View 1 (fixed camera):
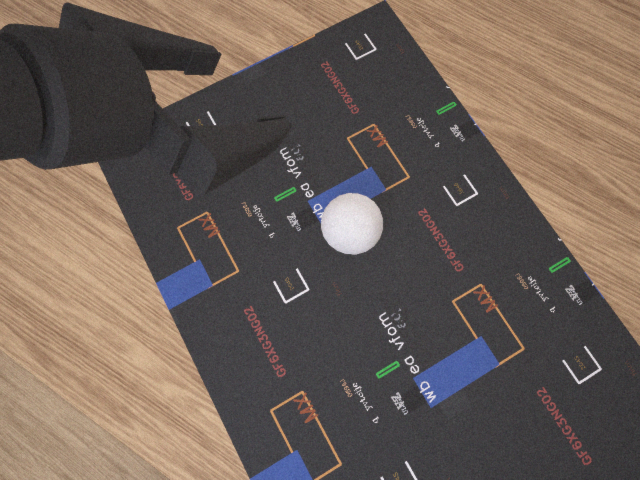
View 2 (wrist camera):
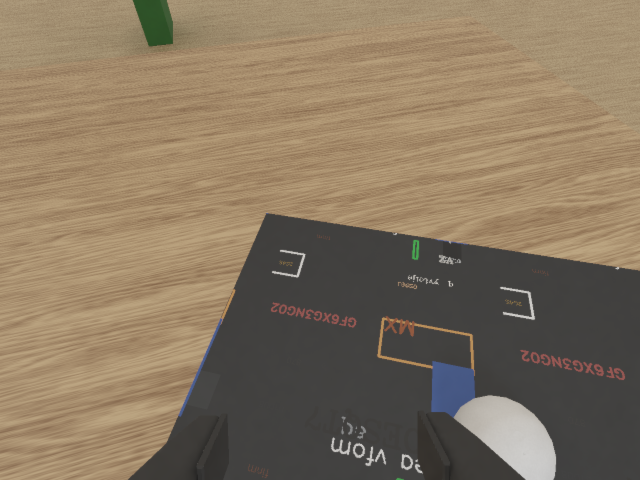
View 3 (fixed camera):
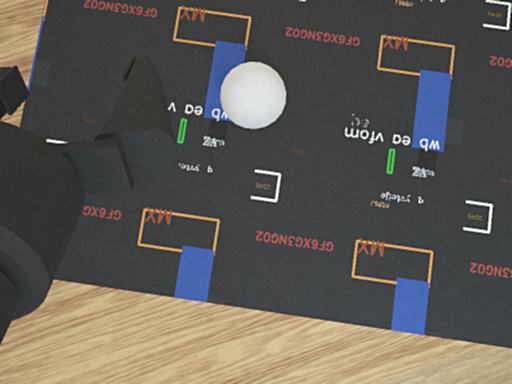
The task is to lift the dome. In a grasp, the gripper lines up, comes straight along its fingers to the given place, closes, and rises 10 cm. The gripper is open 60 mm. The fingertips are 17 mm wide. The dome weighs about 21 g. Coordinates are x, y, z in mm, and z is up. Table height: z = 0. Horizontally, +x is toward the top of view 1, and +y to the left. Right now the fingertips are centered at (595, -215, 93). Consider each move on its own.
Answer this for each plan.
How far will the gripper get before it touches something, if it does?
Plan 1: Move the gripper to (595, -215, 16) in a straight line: All the way
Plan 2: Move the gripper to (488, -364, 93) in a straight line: All the way
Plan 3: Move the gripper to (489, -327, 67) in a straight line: All the way
